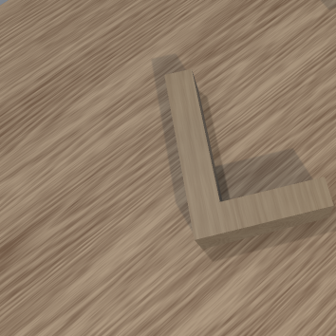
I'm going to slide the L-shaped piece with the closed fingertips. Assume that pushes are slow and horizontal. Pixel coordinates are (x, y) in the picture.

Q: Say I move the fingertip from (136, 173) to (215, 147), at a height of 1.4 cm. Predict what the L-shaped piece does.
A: It slides, and turns clockwise by about 15° (seen from above).
